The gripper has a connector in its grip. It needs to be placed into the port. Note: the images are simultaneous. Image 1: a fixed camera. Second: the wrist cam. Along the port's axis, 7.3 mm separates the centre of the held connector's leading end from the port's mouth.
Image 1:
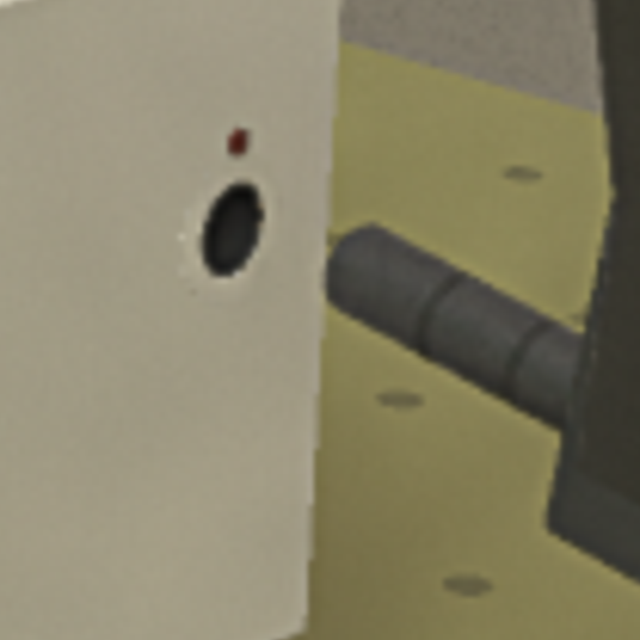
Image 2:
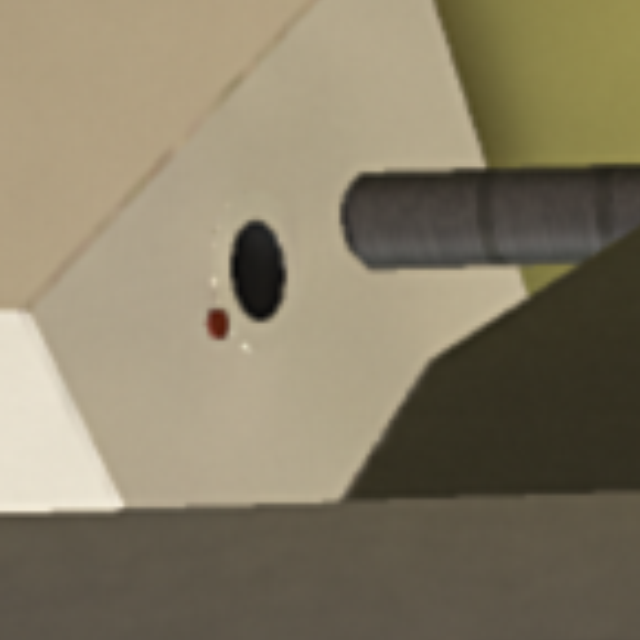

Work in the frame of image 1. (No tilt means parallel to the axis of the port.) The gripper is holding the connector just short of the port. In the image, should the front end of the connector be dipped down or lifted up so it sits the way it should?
down
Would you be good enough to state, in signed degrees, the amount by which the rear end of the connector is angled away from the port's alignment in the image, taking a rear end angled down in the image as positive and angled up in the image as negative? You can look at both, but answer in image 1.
+9.1°
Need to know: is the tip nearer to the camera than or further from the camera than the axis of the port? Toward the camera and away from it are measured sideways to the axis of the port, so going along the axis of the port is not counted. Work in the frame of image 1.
Further
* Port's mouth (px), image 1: x=232, y=229
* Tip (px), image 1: x=345, y=261
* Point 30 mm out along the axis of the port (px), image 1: x=595, y=345
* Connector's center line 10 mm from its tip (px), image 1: x=458, y=322
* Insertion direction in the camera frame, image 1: [-0.78, -0.19, 0.60]
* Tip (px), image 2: x=353, y=222
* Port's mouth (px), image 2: x=258, y=271
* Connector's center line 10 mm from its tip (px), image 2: x=507, y=217
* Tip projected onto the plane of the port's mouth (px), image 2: x=248, y=220
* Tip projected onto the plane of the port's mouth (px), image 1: x=261, y=234
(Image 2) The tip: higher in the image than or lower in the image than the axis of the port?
Higher
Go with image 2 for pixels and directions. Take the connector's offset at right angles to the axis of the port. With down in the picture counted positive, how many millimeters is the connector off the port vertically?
-3 mm
